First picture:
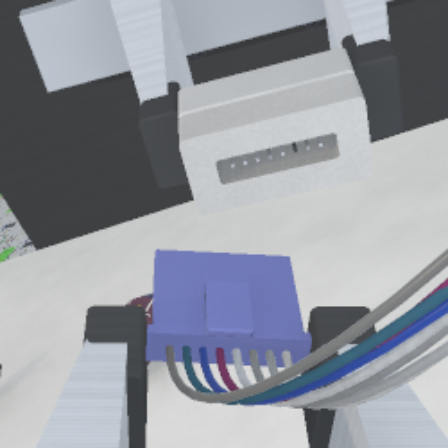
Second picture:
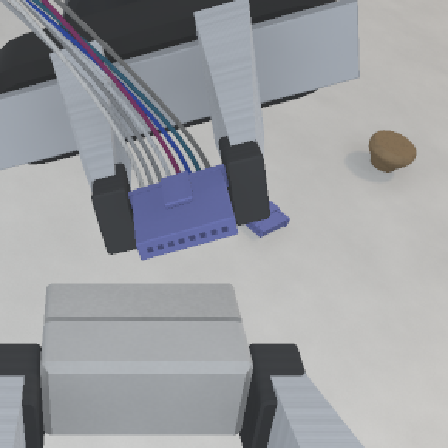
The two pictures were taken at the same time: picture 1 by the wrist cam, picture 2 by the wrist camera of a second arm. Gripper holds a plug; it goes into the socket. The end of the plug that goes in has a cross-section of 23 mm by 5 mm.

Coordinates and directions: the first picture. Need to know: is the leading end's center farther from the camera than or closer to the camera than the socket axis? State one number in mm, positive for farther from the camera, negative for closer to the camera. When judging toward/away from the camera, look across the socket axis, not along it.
0.9
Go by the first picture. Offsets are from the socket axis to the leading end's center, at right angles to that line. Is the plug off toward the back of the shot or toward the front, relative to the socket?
Toward the back
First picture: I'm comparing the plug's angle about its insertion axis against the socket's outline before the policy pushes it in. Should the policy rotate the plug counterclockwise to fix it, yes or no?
Yes.
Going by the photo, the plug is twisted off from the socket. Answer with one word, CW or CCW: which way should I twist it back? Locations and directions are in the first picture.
CCW
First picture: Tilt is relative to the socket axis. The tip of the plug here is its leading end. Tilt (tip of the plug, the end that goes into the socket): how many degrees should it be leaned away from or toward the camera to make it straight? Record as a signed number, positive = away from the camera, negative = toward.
-2.7°
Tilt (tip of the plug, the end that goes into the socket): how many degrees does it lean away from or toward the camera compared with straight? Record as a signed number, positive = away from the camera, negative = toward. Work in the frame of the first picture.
2.7°
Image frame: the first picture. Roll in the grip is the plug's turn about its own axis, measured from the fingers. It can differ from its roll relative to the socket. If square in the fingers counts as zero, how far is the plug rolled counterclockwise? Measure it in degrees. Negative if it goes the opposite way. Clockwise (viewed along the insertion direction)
-3.3
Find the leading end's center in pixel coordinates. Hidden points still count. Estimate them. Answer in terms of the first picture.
(221, 264)
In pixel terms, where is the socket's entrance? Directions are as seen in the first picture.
(277, 159)
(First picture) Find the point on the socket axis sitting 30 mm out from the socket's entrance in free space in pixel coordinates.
(294, 249)
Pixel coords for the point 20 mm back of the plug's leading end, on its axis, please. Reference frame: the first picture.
(226, 337)
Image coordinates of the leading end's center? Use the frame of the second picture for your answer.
(187, 239)
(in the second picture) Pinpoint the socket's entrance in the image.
(138, 320)
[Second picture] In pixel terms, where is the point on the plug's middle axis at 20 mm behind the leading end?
(178, 194)
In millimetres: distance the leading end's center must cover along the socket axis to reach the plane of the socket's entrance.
30.0 mm
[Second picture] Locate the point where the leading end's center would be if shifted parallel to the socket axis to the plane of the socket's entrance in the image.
(201, 320)
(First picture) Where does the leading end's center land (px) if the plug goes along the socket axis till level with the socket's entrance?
(214, 173)
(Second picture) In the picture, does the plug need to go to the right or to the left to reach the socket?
It needs to go to the left.
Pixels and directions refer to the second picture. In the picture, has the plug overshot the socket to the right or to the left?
It has overshot to the right.
